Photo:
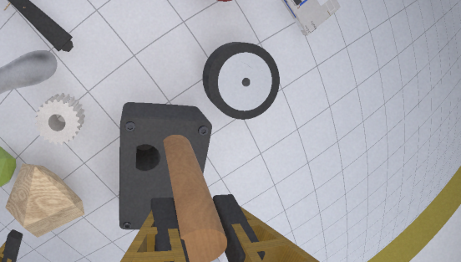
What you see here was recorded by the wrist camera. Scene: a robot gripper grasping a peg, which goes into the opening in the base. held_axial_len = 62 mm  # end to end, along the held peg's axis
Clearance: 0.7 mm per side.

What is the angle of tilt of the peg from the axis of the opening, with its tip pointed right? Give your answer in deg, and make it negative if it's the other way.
1
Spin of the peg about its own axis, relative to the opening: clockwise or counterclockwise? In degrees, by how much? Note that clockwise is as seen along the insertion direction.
21 deg counterclockwise
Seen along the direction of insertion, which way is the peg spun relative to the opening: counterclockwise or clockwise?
It's spun counterclockwise.
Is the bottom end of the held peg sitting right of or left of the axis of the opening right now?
right
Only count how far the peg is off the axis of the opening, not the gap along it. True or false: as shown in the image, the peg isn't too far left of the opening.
True
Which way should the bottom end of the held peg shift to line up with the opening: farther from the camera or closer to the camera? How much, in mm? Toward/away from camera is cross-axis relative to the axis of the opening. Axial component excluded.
10.9 mm farther
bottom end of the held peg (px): (175, 149)
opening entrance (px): (145, 158)
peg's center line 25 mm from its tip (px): (183, 177)
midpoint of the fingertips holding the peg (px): (192, 206)
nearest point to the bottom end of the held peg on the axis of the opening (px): (146, 174)
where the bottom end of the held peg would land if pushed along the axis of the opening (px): (170, 135)
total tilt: 2 deg
